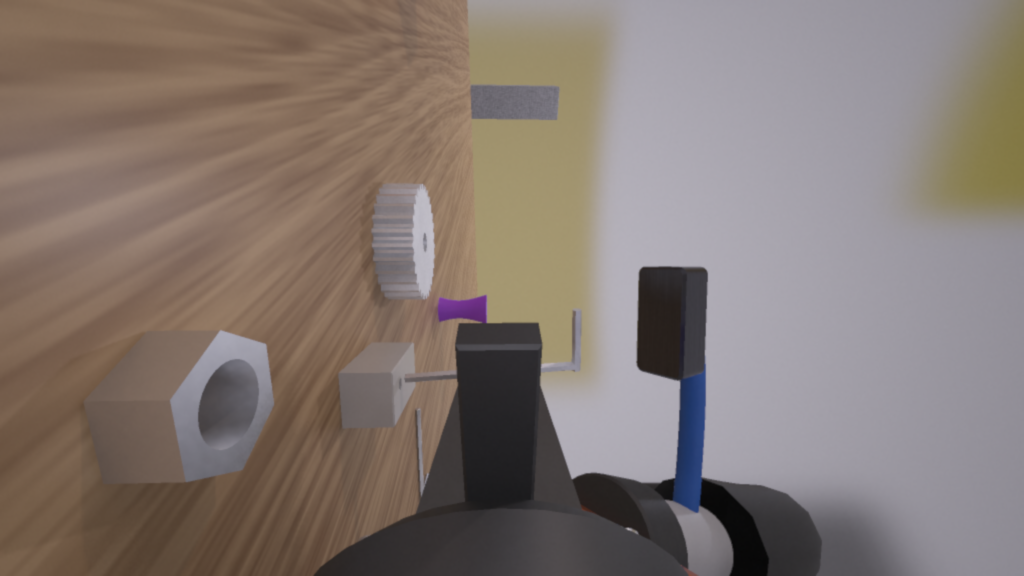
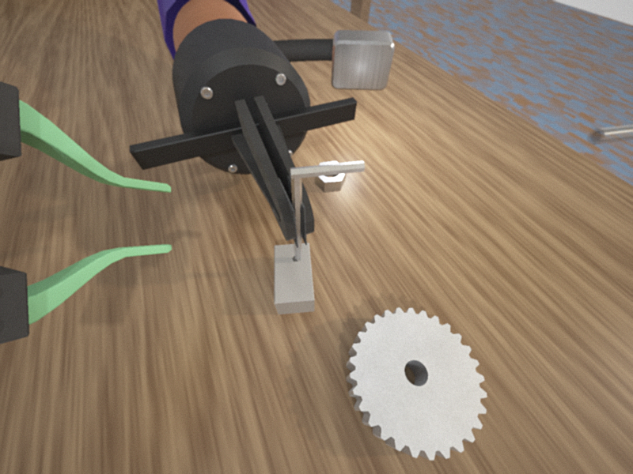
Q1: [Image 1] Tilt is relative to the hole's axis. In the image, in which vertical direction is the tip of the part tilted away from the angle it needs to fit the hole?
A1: Down
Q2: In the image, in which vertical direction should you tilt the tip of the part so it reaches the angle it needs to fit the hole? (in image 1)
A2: Up
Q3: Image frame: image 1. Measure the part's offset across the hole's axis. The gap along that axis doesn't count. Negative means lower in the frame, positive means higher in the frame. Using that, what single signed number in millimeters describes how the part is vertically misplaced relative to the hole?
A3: +2 mm
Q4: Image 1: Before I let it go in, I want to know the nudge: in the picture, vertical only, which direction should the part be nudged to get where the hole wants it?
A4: Down
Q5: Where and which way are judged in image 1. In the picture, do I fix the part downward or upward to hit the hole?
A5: Fix it downward in the picture.
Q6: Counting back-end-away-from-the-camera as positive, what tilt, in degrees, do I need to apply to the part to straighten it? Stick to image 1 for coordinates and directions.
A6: -3 degrees
